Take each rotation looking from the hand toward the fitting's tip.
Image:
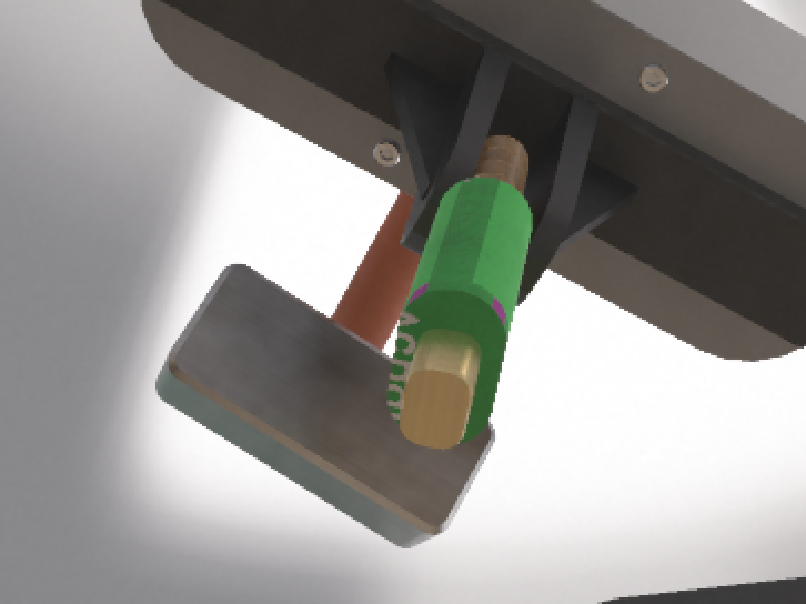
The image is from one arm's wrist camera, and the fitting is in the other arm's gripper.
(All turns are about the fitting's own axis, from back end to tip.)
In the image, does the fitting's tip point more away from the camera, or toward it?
toward

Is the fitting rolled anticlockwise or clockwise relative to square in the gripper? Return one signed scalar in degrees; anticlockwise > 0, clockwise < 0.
-19
